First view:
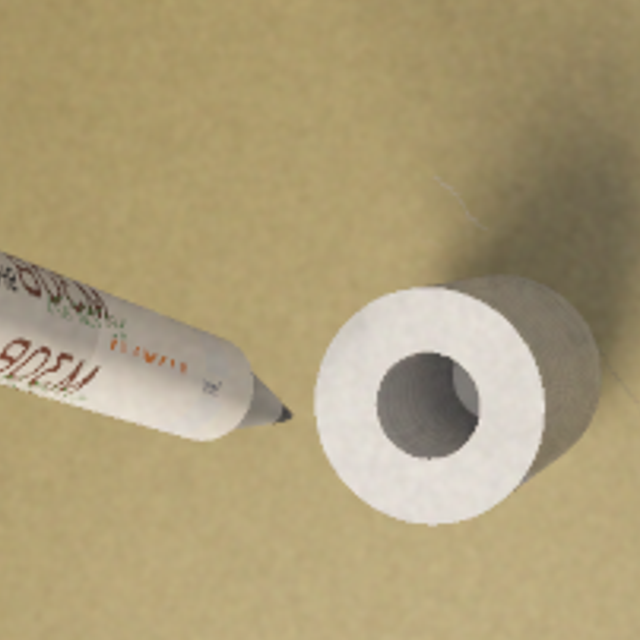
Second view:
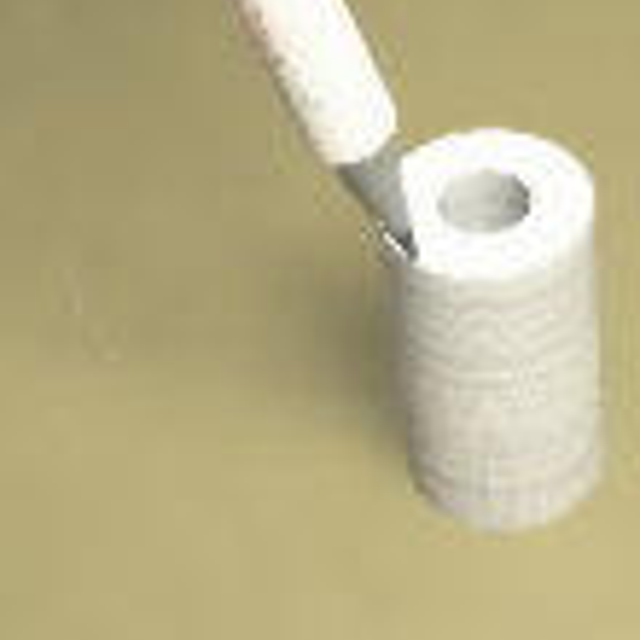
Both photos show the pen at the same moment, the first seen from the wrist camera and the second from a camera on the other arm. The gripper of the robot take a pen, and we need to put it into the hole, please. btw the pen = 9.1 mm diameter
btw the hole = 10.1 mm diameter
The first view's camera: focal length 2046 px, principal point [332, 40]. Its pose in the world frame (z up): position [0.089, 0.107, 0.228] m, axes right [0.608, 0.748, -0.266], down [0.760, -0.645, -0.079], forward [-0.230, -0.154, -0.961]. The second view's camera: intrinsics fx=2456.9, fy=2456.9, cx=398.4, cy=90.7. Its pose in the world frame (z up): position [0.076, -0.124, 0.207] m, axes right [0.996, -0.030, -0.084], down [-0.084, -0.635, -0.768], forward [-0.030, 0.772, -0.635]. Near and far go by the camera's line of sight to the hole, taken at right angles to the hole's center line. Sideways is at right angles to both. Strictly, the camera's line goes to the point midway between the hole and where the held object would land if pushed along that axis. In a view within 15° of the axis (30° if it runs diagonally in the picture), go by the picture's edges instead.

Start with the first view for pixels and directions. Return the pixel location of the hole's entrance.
[427, 405]
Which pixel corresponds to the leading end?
[288, 416]
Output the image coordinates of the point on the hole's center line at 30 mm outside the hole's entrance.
[345, 440]
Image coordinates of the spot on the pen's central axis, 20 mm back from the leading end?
[191, 383]
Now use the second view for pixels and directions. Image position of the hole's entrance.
[484, 202]
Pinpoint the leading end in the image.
[414, 257]
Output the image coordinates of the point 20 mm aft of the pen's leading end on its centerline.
[340, 108]
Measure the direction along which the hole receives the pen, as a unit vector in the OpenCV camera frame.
[0.08, 0.77, 0.64]
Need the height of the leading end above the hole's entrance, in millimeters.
3.0
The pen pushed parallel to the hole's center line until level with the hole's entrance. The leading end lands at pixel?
[417, 279]
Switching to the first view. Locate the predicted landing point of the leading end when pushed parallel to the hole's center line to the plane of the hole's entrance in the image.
[297, 413]
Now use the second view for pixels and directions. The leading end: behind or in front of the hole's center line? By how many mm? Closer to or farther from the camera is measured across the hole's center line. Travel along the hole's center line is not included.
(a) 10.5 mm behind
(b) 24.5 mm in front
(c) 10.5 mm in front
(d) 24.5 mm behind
c
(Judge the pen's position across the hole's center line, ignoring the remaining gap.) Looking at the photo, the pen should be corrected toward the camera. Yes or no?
No
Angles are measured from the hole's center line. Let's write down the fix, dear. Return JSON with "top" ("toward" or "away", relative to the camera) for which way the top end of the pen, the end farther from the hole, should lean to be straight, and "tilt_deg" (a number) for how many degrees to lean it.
{"top": "toward", "tilt_deg": 2}
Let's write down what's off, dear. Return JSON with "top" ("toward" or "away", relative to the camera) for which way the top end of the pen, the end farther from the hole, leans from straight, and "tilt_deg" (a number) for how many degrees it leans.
{"top": "away", "tilt_deg": 2}
